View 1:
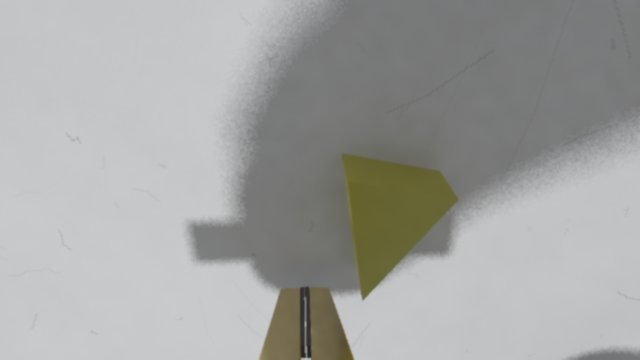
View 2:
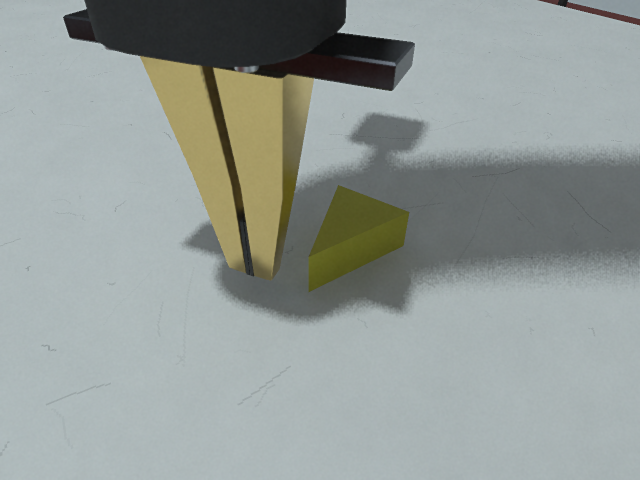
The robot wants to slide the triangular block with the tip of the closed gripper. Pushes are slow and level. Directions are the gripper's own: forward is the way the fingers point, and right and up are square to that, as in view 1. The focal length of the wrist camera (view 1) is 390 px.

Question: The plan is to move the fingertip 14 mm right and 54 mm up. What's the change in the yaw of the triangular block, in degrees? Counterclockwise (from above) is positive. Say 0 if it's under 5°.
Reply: -17

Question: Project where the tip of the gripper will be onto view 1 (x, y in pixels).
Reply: (350, 160)

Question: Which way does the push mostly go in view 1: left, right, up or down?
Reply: up

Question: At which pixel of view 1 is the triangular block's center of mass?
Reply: (383, 215)

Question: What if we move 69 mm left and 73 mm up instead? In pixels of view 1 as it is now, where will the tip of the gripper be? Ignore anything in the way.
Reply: (36, 99)
